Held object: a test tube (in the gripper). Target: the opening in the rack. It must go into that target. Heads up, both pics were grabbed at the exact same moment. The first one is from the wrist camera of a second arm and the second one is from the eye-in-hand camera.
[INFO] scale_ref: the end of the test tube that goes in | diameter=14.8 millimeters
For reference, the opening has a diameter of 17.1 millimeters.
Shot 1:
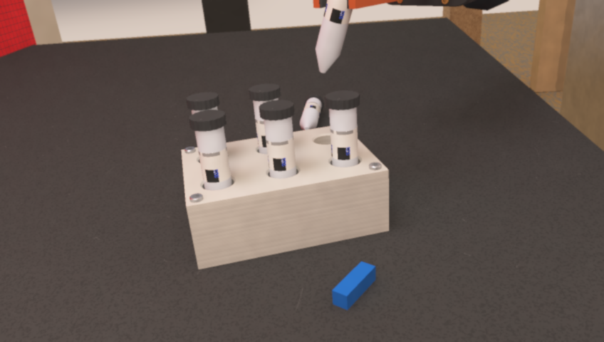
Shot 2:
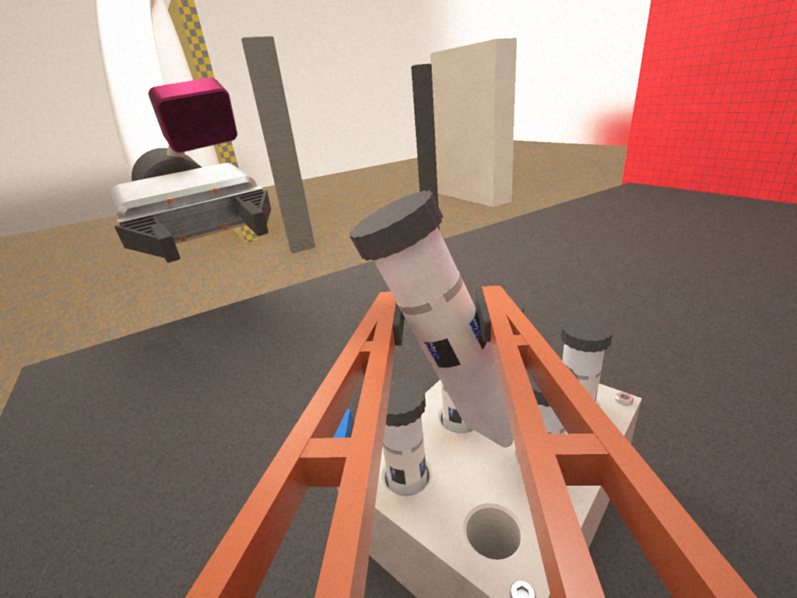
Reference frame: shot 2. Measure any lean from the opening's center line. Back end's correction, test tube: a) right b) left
a
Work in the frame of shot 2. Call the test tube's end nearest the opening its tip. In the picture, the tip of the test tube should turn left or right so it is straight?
left
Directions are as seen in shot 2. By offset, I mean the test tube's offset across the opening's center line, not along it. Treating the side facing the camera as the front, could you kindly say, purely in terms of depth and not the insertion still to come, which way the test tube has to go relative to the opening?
Toward the back
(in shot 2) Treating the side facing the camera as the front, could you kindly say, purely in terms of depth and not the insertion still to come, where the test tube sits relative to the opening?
In front of it
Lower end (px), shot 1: [322, 71]
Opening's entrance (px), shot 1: [327, 138]
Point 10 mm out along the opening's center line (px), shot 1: [326, 123]
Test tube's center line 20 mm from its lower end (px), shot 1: [330, 40]
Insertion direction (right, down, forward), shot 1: [0.08, 0.90, 0.42]
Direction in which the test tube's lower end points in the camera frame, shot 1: [-0.21, 0.77, 0.60]
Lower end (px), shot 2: [506, 441]
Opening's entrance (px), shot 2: [493, 530]
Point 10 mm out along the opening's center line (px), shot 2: [493, 510]
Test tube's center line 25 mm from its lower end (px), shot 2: [471, 372]
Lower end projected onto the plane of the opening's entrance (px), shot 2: [502, 538]
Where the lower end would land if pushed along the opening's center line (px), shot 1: [326, 136]
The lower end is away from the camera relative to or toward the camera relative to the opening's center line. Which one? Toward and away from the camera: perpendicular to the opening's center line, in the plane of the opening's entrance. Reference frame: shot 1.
Away
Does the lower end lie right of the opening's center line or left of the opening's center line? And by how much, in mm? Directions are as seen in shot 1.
0.3 mm left
